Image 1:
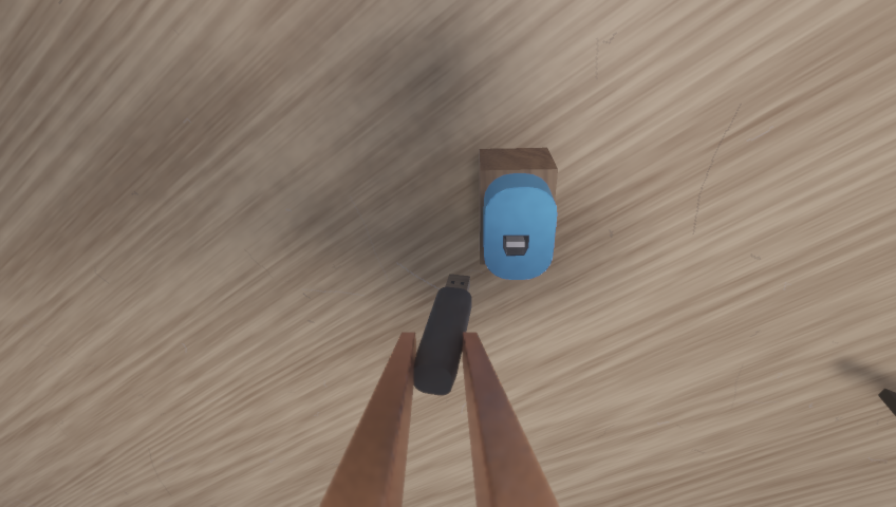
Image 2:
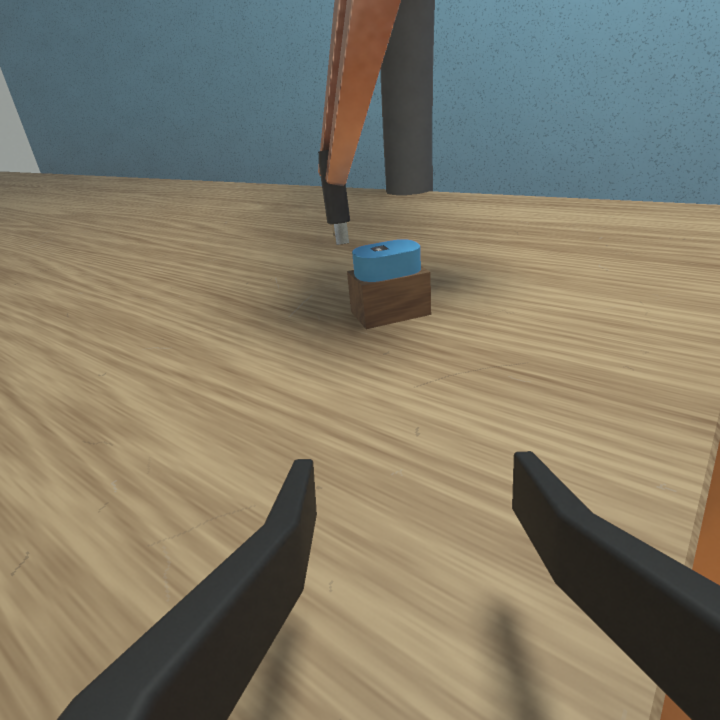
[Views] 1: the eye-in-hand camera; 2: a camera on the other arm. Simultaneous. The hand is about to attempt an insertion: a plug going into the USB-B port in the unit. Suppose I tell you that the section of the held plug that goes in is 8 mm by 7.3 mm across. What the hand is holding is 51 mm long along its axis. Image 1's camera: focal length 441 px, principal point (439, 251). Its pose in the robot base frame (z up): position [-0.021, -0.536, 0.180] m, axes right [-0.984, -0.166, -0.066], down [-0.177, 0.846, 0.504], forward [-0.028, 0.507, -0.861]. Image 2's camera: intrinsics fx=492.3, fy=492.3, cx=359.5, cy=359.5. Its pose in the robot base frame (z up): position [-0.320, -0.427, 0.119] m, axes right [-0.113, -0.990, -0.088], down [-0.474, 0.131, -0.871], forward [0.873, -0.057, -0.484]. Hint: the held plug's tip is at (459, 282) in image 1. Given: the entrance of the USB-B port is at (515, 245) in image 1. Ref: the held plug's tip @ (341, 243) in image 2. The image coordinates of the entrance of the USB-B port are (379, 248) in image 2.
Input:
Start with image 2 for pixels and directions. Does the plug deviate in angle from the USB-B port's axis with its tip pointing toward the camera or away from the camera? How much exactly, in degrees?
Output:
7° toward
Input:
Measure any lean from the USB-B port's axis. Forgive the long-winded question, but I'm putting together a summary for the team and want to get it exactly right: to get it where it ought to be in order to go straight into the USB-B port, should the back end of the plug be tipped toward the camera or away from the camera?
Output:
Toward
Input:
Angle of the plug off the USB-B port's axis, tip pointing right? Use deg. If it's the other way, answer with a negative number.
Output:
+2
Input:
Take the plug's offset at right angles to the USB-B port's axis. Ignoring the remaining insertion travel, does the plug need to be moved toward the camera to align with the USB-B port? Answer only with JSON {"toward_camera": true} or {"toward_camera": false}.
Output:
{"toward_camera": true}
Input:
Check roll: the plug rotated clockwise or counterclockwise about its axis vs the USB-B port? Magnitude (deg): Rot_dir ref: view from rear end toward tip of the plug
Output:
2° clockwise
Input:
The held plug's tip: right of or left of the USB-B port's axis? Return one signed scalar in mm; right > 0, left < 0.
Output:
-21.2
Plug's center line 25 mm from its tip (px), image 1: (448, 323)
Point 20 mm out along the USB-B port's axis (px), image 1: (521, 275)
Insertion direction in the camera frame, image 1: [0.07, -0.50, 0.86]
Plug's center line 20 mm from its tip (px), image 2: (336, 208)
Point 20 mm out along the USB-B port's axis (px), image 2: (376, 212)
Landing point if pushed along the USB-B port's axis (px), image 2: (341, 244)
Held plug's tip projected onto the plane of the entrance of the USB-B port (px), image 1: (459, 281)
